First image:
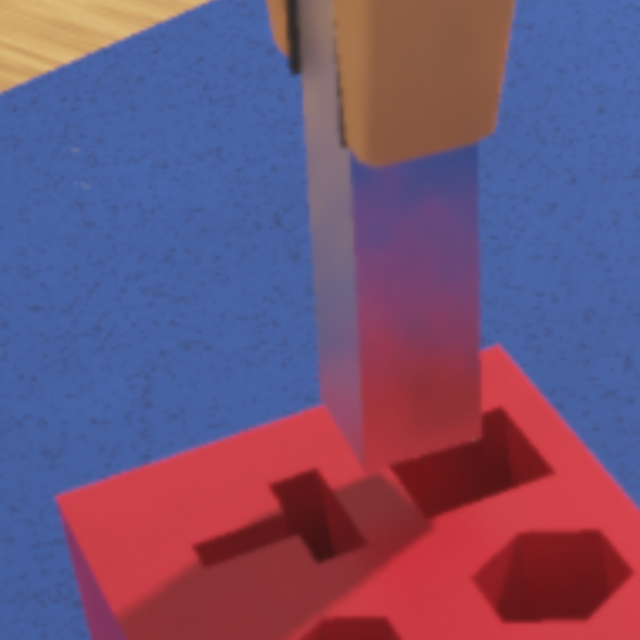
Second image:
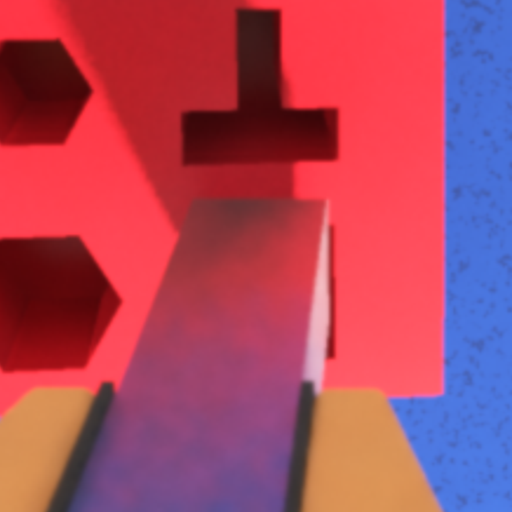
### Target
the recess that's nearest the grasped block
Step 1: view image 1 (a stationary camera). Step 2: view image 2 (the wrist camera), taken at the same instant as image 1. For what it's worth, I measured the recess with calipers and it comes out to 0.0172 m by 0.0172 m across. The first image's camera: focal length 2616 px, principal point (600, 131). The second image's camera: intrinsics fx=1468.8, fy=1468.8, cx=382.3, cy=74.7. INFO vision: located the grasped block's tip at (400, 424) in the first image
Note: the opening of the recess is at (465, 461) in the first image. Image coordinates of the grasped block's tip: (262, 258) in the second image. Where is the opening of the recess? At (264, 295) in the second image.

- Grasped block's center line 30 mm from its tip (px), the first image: (393, 221)
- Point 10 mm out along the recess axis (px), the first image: (455, 394)
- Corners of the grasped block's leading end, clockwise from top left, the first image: (330, 407), (430, 379), (471, 441), (369, 471)
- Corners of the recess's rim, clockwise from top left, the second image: (190, 229), (334, 223), (336, 359), (194, 366)
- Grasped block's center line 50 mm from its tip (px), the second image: (207, 491)
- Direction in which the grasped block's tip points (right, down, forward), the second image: [0.01, -0.26, 0.97]
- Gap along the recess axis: 8.8 mm
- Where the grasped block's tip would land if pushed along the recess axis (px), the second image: (259, 235)
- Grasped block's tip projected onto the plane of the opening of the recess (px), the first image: (410, 482)
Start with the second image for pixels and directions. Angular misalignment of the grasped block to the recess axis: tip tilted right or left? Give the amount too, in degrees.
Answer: Right, 7°
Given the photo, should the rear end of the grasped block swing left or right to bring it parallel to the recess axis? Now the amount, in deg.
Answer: Right, 7°
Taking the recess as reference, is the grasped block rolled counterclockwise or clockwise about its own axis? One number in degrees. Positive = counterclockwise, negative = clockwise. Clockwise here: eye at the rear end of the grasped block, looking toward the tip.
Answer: 0
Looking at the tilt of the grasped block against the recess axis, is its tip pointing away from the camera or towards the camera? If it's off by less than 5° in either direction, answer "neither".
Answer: neither
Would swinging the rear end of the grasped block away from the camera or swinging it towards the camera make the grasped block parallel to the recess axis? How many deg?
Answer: Towards, 4°
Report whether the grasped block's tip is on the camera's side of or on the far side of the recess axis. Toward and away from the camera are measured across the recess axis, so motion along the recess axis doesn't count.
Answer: Camera's side
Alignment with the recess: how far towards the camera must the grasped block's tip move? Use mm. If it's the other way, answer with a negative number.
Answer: -7.5
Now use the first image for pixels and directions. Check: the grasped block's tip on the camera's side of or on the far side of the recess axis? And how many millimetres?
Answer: Camera's side, 2.5 mm
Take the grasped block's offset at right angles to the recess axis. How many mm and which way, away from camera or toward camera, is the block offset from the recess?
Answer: 2.5 mm toward the camera.
